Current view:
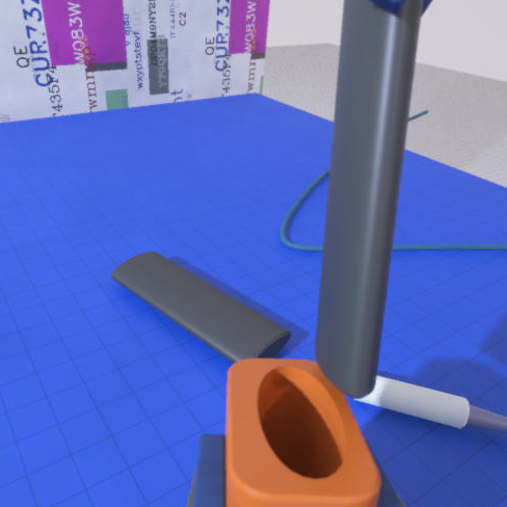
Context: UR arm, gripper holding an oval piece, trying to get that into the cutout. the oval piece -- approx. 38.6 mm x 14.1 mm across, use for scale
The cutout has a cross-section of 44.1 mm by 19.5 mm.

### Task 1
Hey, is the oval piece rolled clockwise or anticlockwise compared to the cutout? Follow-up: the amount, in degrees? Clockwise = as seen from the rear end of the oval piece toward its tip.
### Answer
Clockwise, 3.7 degrees

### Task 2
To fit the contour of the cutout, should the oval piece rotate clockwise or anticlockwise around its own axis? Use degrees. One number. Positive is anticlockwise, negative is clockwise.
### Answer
3.7

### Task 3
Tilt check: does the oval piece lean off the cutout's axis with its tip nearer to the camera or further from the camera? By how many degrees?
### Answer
Nearer, 4.3 degrees

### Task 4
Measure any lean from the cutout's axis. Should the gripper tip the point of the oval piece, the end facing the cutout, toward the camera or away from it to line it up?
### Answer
Away from it

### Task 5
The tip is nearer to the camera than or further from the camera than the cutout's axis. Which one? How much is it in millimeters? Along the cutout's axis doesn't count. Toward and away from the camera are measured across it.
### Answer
Further, 16.7 mm

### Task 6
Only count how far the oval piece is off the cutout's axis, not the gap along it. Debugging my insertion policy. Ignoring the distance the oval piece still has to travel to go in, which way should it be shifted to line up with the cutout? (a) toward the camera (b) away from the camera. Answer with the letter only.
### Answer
a

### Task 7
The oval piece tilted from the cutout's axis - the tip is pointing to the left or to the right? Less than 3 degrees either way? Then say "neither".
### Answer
neither

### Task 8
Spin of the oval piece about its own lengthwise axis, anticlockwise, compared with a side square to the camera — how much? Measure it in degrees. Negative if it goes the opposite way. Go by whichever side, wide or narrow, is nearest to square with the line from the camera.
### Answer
12.6
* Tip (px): [342, 365]
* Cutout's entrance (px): [298, 411]
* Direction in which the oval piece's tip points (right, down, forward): [-0.03, 0.97, 0.25]
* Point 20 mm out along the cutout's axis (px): [305, 336]
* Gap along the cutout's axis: 5.3 mm
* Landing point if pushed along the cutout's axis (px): [340, 382]
